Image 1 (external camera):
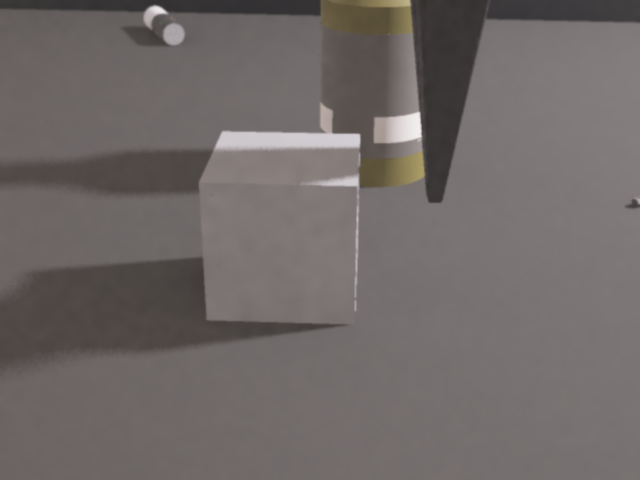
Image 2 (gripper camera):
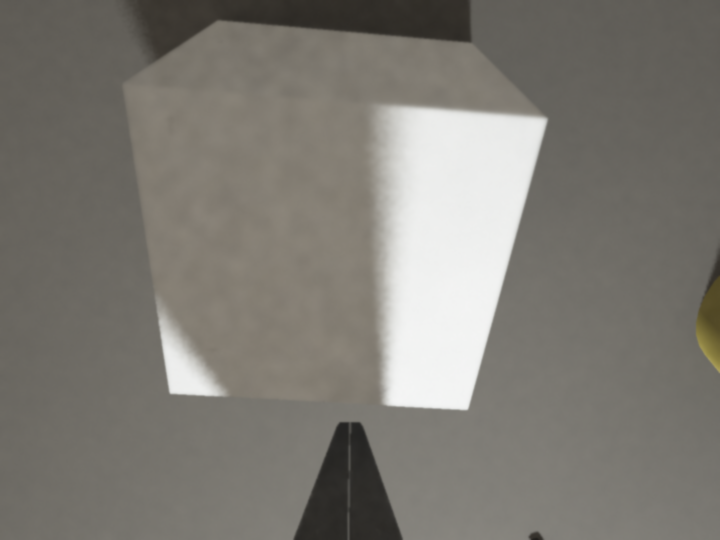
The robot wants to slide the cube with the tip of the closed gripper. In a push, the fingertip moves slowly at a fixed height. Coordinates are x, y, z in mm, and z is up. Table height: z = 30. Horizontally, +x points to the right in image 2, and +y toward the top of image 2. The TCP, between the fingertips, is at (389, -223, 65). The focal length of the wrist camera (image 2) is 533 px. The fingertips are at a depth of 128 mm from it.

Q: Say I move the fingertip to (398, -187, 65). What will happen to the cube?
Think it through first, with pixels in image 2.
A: The push goes from (349, 428) to (391, 306).
In image 2, it goes mostly up.
The center of mass is at (334, 202). Projected to the push's height, it's at (332, 221).
The push's line passes right of the center of mass.
Pushing up, right of the center of mass, turns it counterclockwise.
Answer: It slides, and turns counterclockwise by about 10° (seen from above).

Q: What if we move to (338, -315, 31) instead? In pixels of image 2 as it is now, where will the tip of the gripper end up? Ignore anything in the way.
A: (223, 520)

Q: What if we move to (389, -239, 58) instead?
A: (350, 450)

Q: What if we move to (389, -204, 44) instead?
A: (350, 312)
